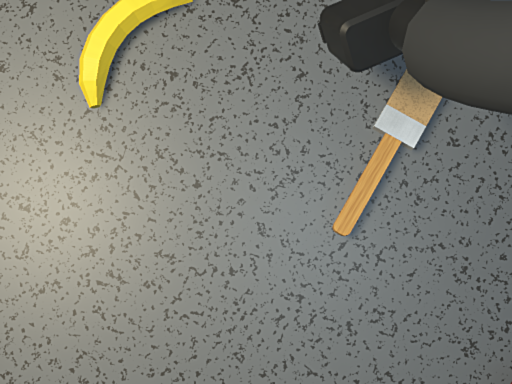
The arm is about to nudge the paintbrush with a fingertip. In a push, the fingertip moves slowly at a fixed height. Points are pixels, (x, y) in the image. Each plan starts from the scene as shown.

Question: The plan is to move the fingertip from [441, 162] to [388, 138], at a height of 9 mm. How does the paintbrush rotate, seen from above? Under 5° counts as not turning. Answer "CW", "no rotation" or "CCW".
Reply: no rotation

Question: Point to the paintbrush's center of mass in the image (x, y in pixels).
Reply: [391, 140]

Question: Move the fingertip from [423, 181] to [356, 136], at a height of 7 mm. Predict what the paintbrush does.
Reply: It slides, and turns clockwise by about 30° (seen from above).

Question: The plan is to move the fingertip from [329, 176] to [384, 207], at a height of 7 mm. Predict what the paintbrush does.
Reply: It slides, and turns counterclockwise by about 25° (seen from above).

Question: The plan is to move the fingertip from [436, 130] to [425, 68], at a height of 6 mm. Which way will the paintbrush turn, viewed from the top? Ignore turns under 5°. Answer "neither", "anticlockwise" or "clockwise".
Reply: anticlockwise

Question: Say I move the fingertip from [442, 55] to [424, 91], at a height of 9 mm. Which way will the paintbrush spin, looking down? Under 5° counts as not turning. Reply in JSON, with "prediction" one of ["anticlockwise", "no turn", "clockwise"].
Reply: {"prediction": "no turn"}

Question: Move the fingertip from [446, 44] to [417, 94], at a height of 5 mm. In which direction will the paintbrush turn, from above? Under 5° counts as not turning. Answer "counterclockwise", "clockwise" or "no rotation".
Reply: no rotation

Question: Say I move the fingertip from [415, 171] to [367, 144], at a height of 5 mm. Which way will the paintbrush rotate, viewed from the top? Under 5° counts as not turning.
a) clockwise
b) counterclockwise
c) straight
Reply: a
